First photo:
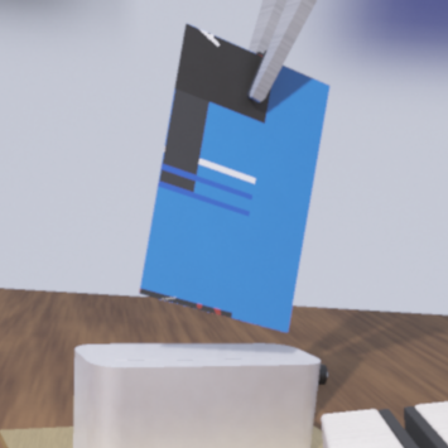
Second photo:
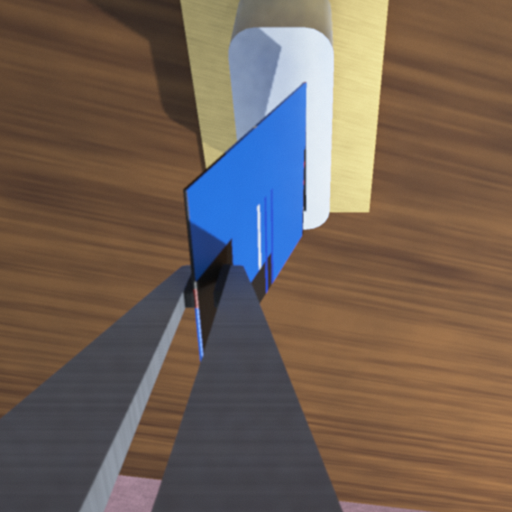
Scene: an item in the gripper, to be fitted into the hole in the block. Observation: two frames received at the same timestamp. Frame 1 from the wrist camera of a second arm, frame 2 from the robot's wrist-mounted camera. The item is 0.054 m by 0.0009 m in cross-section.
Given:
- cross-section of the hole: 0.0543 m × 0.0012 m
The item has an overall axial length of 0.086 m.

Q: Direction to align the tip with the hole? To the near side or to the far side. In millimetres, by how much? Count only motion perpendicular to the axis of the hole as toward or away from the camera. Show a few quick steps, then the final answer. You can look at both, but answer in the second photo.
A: The second photo: tip at (303, 162), hole at (304, 153)
The first photo: tip at (216, 314), hole at (196, 359)
Let g be the gap along the axis, d the offset away from the second photo's camera, and s the offset to the right in the second photo
s ≈ -0.1 mm
In the second photo it looks 3.3 mm out along the axis: 0.56 g + 0.83 d = 3.3
In the first photo it looks 15.0 mm out along the axis: 0.98 g - 0.07 d - 0.2 s = 15.0
Solving: g = 14.9 mm, d = -6.0 mm
Answer: far side, 6.0 mm
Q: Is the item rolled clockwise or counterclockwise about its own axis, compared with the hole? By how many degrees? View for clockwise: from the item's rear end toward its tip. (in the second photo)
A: 0 degrees
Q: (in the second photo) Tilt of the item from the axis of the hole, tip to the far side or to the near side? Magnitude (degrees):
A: far side, 13 degrees
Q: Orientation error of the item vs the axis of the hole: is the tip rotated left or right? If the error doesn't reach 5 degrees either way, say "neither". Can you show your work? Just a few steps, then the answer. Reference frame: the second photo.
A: Tip at (303, 162)
50 mm back along its center line: (252, 229)
If it were straight, that would be at (301, 266)
The difference has a component of 49.4 px left
At about 3.61 px/mm, that's 49.4 / 3.61 = 13.7 mm
Its rear end leans asin(13.7 / 50) = 16° that way, so its tip points right
Answer: right
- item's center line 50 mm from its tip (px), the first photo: (242, 163)
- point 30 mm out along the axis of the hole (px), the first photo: (202, 266)
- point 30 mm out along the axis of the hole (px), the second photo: (303, 204)
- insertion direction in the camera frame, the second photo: [0.00, -0.72, 0.69]
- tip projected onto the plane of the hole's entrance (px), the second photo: (304, 138)
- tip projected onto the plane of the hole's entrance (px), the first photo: (213, 359)
